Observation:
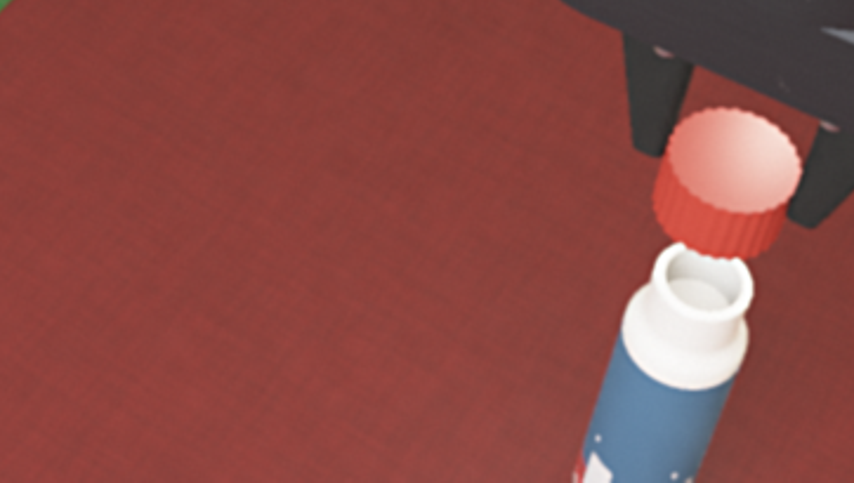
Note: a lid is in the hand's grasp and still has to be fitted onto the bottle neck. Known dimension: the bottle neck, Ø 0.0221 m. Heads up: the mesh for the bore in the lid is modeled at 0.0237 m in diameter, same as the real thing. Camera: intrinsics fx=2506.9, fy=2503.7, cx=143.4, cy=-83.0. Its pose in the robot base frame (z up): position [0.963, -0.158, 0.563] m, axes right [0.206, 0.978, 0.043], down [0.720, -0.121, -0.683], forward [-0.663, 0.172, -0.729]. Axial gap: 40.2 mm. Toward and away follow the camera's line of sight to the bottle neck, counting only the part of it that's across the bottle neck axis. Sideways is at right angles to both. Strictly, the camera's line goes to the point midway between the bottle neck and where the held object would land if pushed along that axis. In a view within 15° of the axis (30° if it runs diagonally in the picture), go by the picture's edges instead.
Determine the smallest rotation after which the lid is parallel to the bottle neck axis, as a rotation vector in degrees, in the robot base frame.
[0, 0, 0]

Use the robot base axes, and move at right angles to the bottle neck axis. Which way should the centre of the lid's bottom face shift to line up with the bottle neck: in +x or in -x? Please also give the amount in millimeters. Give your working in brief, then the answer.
Move right ≈ 2.4 mm, along [0.59, 0.81, 0.00]
Move away from the camera ≈ 11.7 mm, along [-0.81, 0.59, 0.00]
x: 2.4 × 0.59 + 11.7 × -0.81 = -8.1 mm
Answer: -x, 8.1 mm

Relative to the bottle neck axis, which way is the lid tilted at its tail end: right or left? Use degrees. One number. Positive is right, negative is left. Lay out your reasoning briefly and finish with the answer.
Bottom at (717, 208)
10 mm back along its center line: (727, 180)
If it were straight, that would be at (727, 180)
The difference has a component of 0.0 px left
At about 4.87 px/mm, that's 0.0 / 4.87 = 0.0 mm
Its tail end leans asin(0.0 / 10) = 0° that way
Answer: 0

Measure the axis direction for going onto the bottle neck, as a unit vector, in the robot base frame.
[0.00, 0.00, -1.00]

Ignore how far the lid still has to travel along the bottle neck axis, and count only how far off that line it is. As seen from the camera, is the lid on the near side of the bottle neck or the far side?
near

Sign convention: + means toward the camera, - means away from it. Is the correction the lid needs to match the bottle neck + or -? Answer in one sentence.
The correction is -.

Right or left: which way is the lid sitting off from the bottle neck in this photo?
left

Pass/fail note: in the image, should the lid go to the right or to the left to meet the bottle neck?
To the right

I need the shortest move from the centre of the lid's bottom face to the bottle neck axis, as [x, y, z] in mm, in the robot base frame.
[-8.1, 8.8, 0.0]

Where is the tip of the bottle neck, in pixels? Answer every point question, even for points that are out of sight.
(703, 279)

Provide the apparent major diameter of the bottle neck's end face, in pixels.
95 px

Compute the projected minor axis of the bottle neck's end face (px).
73 px

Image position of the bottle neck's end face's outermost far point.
(715, 245)

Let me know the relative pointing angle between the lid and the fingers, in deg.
0 deg

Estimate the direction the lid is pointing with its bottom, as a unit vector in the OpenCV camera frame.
[-0.04, 0.68, 0.73]

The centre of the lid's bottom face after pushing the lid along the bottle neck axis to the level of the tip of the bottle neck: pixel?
(679, 314)
